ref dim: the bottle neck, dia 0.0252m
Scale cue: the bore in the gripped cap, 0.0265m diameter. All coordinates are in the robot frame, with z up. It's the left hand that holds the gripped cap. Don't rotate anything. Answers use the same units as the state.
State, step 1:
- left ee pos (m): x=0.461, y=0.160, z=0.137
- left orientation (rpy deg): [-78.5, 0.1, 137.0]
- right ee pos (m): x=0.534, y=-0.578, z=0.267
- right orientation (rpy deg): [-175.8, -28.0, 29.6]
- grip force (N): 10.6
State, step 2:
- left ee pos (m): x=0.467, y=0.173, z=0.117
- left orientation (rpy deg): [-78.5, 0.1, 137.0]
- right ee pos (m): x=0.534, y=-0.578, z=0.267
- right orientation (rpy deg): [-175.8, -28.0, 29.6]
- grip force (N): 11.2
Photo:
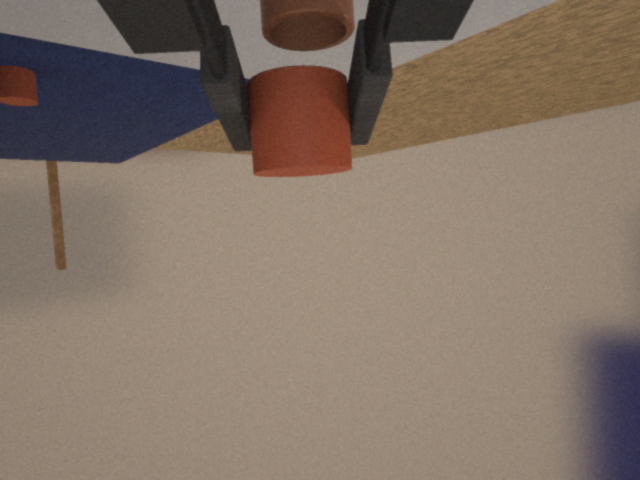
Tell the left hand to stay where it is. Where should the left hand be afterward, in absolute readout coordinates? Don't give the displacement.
x=0.467, y=0.173, z=0.117
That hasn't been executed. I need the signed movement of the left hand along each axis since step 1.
x=0.006, y=0.013, z=-0.020
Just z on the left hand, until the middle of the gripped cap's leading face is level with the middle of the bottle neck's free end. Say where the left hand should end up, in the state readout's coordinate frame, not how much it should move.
x=0.467, y=0.173, z=0.108
